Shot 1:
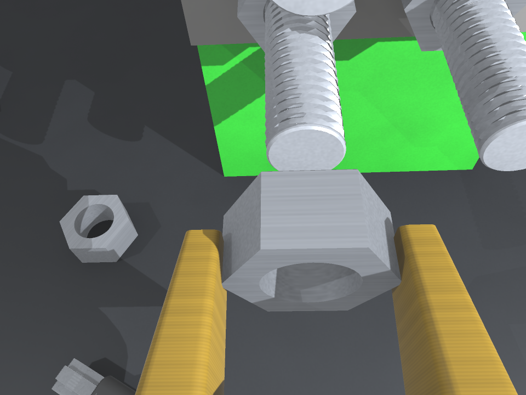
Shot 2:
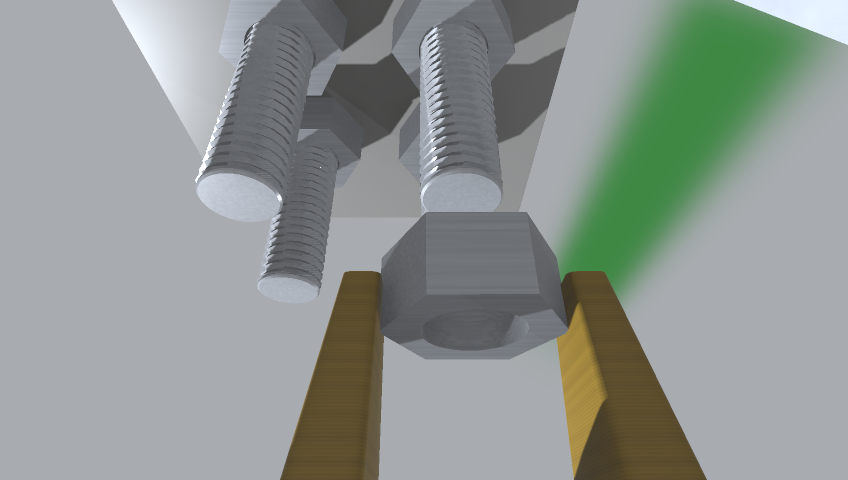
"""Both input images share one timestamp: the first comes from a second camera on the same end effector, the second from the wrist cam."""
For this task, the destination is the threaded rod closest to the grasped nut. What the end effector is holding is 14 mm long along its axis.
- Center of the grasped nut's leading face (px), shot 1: [306, 212]
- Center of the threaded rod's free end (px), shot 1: [306, 154]
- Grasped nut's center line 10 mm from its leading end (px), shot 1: [309, 263]
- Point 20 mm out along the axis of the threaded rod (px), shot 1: [312, 248]
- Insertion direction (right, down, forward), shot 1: [0.00, -0.84, 0.55]
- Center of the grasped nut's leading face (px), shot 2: [469, 256]
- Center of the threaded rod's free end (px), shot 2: [461, 199]
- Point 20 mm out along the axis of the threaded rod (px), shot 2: [467, 296]
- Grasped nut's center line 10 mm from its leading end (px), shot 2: [472, 310]
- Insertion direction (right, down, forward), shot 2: [0.00, -0.84, 0.55]
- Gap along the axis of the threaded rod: 1.27 cm
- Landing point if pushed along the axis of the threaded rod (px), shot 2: [465, 197]
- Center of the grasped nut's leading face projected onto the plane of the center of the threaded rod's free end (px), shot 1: [302, 156]
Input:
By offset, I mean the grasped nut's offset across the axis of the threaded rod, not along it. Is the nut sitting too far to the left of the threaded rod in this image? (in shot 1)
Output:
Yes
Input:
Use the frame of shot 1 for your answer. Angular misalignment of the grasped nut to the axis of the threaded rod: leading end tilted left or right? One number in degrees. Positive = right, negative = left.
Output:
0.2
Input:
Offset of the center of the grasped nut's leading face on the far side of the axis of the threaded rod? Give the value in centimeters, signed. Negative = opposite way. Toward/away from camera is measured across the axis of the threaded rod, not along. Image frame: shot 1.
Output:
0.05
